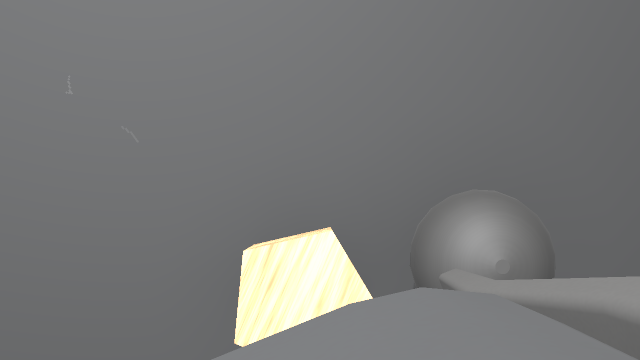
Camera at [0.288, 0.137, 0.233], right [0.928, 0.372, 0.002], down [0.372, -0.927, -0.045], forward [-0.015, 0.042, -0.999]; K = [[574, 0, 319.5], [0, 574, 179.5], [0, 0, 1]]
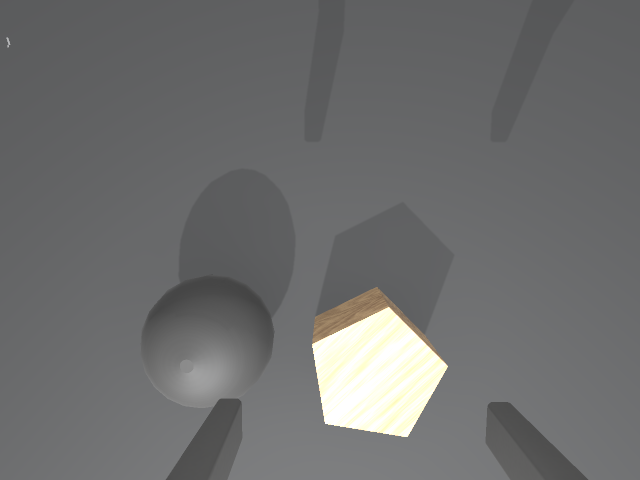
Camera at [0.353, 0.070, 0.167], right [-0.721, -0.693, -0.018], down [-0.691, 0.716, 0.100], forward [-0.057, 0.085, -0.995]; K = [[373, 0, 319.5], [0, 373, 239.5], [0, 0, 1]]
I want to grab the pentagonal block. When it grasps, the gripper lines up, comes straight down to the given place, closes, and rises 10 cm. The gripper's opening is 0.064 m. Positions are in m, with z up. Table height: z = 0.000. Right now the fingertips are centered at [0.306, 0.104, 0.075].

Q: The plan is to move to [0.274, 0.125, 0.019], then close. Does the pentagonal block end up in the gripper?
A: No
